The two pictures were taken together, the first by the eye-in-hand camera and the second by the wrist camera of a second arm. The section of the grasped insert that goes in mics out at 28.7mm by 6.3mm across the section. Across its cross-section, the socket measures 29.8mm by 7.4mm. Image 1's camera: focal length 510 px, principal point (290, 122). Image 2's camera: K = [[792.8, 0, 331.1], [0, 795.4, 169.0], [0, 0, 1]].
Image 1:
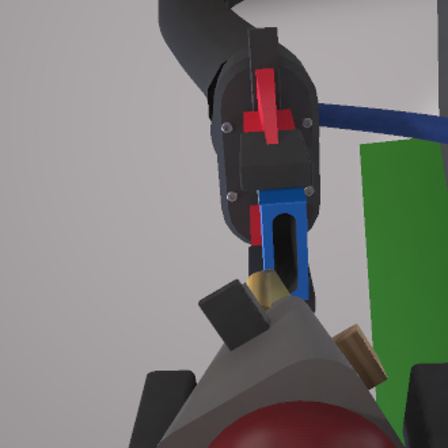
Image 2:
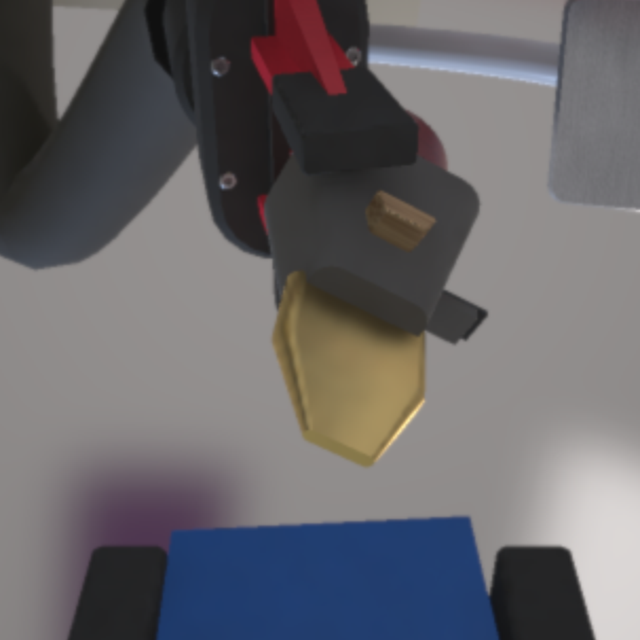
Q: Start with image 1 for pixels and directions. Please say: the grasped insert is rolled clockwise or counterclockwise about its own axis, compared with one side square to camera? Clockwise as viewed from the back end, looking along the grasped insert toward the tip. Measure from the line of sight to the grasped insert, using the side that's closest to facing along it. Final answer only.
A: counterclockwise

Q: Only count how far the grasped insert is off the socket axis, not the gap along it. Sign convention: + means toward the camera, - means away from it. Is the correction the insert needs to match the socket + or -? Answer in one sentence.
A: The correction is -.

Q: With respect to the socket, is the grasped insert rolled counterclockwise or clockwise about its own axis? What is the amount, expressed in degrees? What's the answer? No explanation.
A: counterclockwise, 28°

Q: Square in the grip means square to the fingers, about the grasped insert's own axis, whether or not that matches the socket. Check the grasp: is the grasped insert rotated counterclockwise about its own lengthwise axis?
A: yes

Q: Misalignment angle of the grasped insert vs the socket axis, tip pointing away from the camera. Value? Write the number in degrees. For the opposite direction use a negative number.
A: +10
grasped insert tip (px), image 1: (279, 286)
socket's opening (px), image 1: (285, 254)
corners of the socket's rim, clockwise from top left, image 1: (271, 214), (296, 213), (298, 292), (275, 294)
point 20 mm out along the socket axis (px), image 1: (291, 297)
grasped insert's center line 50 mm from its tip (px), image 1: (295, 423)
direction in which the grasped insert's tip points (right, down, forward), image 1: [-0.08, -0.18, 0.98]
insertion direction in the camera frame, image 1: [-0.09, -0.34, 0.94]
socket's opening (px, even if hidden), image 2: (322, 556)
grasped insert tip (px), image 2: (338, 448)
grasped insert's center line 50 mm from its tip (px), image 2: (364, 251)
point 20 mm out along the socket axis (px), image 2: (316, 432)
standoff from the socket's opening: 19 mm
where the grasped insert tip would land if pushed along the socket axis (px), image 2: (348, 570)
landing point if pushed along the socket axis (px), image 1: (275, 246)

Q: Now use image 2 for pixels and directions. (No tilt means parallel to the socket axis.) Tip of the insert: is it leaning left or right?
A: Left.

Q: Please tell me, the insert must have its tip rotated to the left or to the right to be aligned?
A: To the right.
